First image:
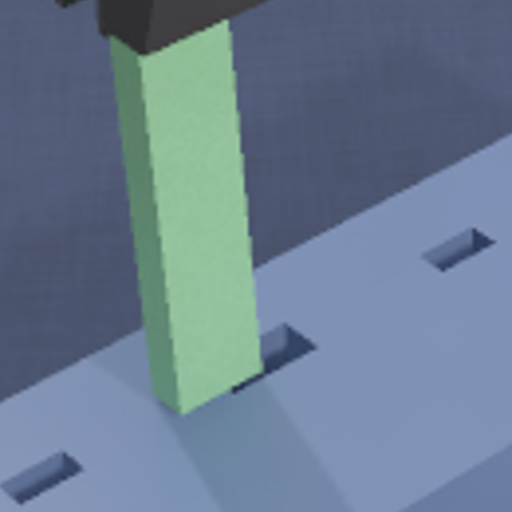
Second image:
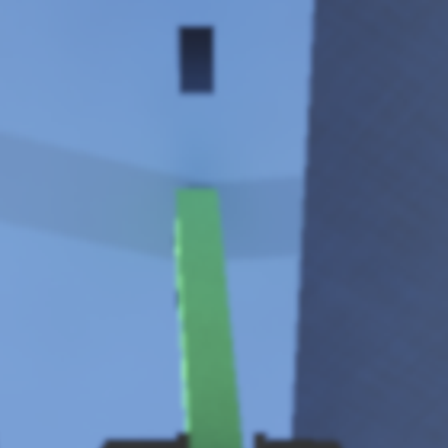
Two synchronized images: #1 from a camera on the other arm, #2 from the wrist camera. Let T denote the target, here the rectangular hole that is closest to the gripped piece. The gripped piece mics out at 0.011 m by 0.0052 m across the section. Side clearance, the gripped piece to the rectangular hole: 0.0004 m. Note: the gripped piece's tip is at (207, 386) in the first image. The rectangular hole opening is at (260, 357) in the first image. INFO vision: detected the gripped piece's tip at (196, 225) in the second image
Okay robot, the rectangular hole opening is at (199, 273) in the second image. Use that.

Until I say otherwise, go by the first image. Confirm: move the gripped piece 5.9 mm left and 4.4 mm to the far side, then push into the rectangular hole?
No. That move goes the wrong way. Shift the gripped piece 5.9 mm right and 4.4 mm to the far side. Then push it straight in.
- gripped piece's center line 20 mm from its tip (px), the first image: (191, 237)
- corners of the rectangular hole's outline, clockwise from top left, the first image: (200, 368), (284, 322), (318, 347), (234, 393)
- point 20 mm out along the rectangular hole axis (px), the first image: (249, 212)
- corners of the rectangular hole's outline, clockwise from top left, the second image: (174, 234), (222, 234), (222, 310), (176, 310)
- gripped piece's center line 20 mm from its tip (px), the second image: (203, 319)
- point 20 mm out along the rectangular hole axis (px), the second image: (201, 369)
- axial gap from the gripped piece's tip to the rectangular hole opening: 0.2 mm
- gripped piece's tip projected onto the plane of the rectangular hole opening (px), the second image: (196, 224)
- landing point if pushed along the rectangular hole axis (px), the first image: (208, 387)
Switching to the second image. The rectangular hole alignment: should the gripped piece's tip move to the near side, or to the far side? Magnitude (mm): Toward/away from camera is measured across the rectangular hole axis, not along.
7.4 mm to the far side
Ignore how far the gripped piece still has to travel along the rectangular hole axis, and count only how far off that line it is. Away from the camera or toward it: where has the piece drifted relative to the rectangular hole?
Toward it
